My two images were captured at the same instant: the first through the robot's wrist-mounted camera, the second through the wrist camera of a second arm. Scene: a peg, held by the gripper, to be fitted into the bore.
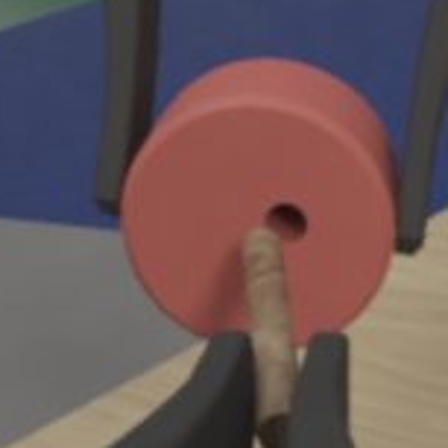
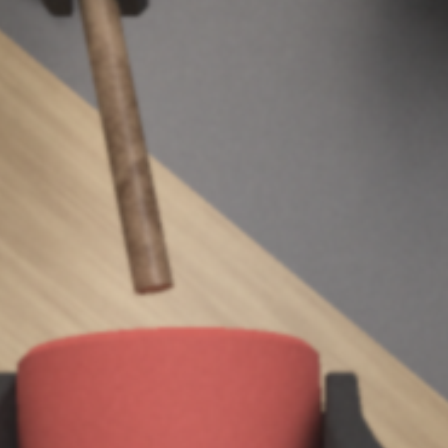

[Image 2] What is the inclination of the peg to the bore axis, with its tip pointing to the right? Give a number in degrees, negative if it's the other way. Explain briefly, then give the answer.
Tip at (154, 289)
30 mm back along its center line: (112, 79)
If it were straight, that would be at (148, 76)
The difference has a component of 35.5 px to the left
At about 7.35 px/mm, that's 35.5 / 7.35 = 4.8 mm
Its tail end leans asin(4.8 / 30) = 9° that way, so its tip points to the right
Final answer: 9

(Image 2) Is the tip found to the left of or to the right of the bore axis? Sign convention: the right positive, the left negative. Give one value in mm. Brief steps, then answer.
Tip at (154, 289), bore at (138, 352)
Gap along the axis ≈ 8.5 mm
Pushed straight in, it lands at (155, 351)
Its miss has a component of 17.9 px to the right
Scale that way ≈ 7.6 px/mm
Offset = 17.9 / 7.6 = 2.4 mm
Final answer: 2.4
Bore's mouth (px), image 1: (285, 223)
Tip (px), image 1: (262, 246)
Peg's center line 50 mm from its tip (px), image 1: (280, 418)
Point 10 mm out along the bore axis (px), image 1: (278, 249)
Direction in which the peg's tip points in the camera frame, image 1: [-0.14, -0.43, 0.89]
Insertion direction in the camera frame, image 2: [0.05, 0.99, -0.15]
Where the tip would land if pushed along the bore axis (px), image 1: (269, 224)

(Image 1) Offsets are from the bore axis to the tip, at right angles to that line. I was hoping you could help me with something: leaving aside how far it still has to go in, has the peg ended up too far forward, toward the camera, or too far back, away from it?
back
